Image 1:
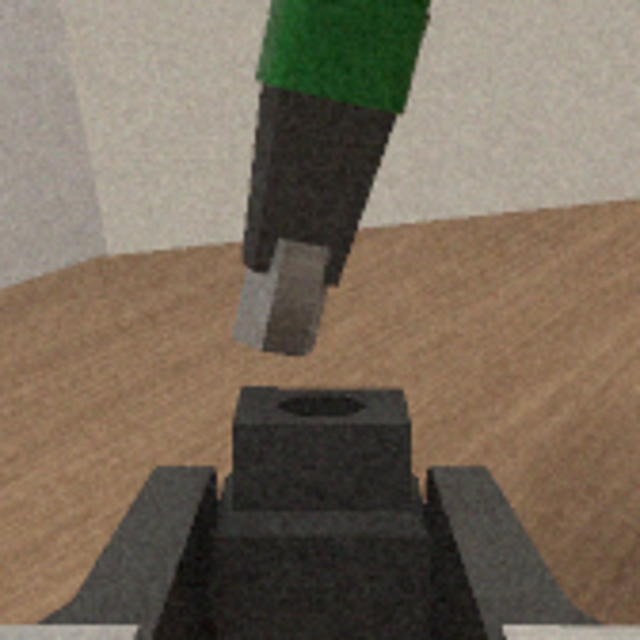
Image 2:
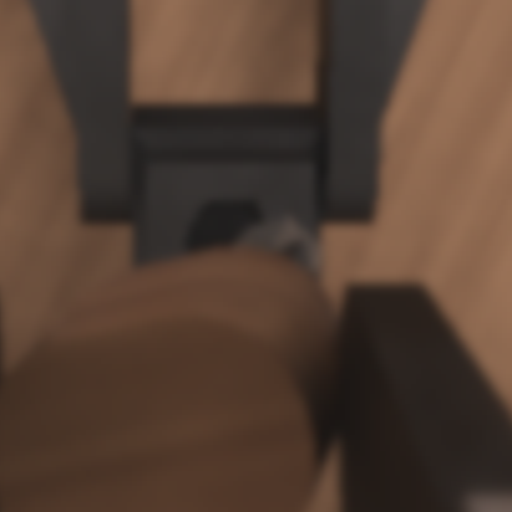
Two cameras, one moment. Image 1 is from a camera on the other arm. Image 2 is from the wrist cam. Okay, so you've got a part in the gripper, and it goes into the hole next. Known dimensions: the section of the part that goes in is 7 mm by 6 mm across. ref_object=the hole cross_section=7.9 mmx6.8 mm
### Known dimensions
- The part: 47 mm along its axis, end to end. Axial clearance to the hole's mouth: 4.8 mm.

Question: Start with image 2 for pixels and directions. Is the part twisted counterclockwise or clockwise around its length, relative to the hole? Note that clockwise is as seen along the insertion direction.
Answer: Counterclockwise
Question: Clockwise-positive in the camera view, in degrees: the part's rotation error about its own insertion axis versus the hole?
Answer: -17°
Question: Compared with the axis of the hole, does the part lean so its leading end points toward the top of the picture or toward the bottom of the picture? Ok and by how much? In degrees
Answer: 0°
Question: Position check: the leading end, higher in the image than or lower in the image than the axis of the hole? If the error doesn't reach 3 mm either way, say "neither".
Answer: neither
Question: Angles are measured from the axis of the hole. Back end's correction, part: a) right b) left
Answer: a
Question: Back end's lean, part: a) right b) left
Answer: b
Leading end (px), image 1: (272, 345)
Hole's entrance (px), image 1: (322, 405)
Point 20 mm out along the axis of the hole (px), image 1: (323, 156)
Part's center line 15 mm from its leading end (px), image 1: (314, 162)
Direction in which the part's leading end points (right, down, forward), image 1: [-0.22, 0.96, 0.17]
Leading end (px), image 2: (281, 257)
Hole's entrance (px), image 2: (229, 239)
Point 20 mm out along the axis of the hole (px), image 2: (238, 302)
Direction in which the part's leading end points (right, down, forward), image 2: [0.23, -0.18, 0.96]
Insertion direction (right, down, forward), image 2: [0.01, -0.18, 0.98]
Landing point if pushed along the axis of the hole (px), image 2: (277, 243)
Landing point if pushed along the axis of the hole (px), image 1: (272, 403)
